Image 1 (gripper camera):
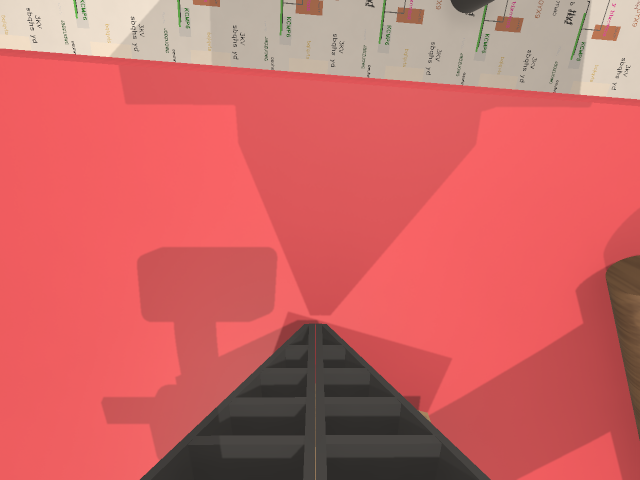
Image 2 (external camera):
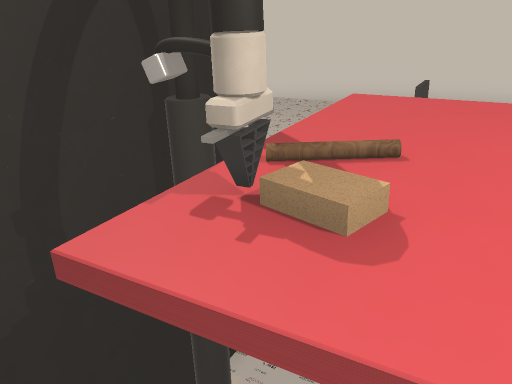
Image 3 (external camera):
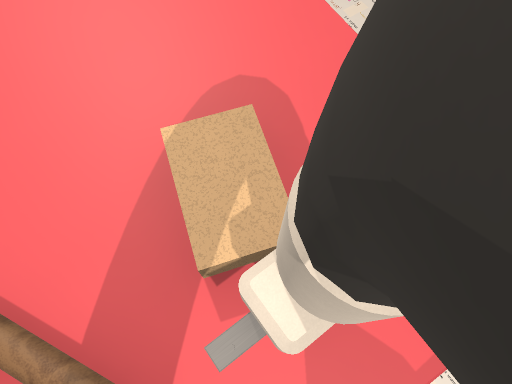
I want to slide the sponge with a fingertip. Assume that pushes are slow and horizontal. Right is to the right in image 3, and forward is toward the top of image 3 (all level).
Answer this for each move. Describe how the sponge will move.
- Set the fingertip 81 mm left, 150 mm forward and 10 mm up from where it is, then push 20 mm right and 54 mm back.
It slides along with almost no turn.
